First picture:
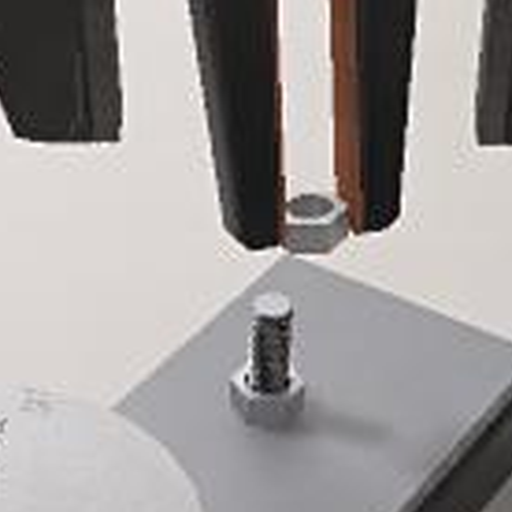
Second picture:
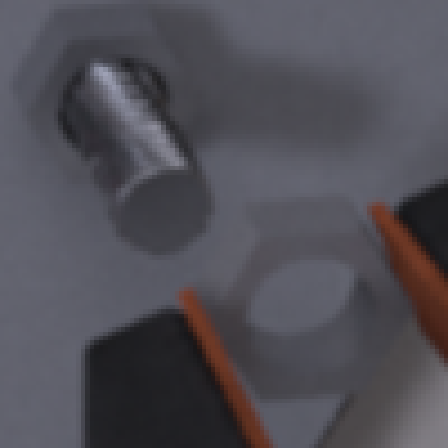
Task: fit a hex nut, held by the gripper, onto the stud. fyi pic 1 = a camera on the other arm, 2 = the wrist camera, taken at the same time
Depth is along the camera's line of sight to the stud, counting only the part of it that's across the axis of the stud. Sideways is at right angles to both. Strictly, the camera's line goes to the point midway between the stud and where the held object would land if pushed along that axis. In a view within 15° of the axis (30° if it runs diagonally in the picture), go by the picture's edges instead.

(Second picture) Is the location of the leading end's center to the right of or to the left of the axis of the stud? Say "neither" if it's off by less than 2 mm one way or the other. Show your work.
Leading end at [292, 277], stud at [164, 211]
Gap along the axis ≈ 11.0 mm
Pushed straight on, it lands at [243, 186]
Its miss has a component of 82.1 px right
Scale that way ≈ 17.66 px/mm
Offset = 82.1 / 17.66 = 4.6 mm
Answer: right
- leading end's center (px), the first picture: [309, 238]
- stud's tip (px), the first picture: [272, 304]
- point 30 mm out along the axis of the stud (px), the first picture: [283, 124]
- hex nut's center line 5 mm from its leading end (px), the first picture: [309, 207]
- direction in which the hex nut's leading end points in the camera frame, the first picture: [0.03, 0.87, 0.49]
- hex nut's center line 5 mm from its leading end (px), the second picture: [311, 316]
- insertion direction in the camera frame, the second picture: [-0.11, -0.49, 0.87]
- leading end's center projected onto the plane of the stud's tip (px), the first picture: [304, 301]
